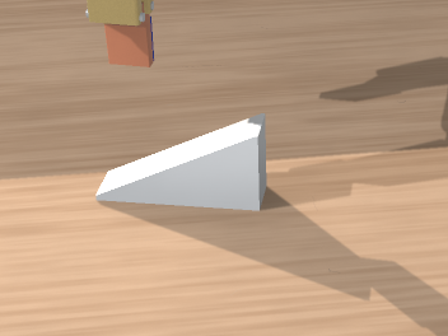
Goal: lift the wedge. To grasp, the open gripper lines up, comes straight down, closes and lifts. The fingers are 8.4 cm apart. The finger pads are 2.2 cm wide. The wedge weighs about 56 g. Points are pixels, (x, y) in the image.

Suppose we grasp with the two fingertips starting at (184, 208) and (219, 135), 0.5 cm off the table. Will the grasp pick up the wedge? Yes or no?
Yes
